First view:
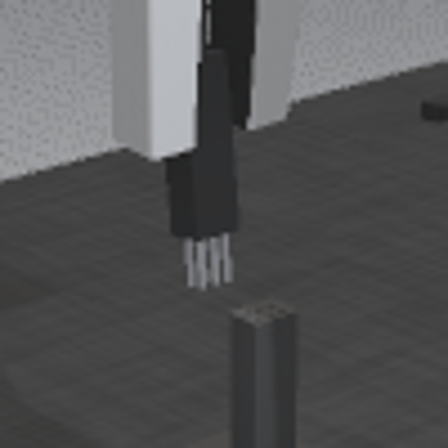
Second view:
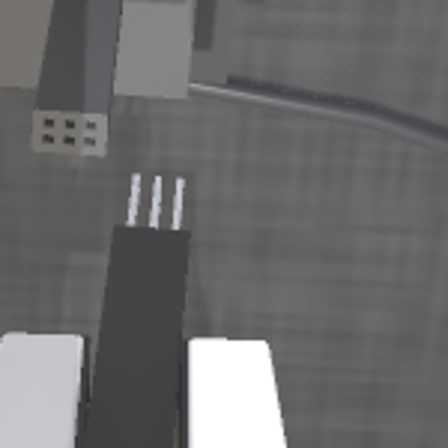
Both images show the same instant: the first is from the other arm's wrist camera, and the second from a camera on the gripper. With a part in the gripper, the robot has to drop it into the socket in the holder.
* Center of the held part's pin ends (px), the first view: (210, 283)
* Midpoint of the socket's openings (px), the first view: (264, 311)
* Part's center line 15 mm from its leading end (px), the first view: (202, 187)
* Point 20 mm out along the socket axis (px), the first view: (266, 191)
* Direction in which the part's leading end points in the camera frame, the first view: [0.09, 0.96, 0.27]
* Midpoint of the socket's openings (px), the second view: (69, 133)
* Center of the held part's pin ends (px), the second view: (158, 185)
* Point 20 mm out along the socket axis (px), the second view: (51, 257)
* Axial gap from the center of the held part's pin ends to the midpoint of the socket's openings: 8 mm
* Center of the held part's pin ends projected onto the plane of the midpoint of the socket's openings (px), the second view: (161, 141)
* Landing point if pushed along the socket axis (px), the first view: (210, 329)
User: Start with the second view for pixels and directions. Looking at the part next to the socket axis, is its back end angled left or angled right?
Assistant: Left
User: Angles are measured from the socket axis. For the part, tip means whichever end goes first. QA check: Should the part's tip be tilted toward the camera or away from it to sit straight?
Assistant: The tip should be tilted 10° away from the camera.
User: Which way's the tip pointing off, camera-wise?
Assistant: Toward the camera.
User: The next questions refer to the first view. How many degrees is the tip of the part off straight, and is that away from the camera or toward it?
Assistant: 9°, toward the camera
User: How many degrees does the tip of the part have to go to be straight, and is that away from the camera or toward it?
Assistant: 9°, away from the camera
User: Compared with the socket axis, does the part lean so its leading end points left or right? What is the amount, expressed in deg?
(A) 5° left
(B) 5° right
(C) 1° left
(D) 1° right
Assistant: B
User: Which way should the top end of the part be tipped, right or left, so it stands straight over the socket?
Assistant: It should be tipped right.
